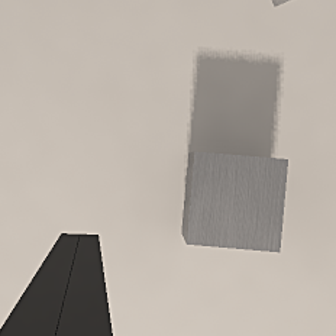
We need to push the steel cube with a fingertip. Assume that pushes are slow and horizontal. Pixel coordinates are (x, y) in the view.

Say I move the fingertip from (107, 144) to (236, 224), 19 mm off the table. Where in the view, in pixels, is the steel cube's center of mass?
(230, 199)

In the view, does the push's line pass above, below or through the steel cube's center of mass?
Below it

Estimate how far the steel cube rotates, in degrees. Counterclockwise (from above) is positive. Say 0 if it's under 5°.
43
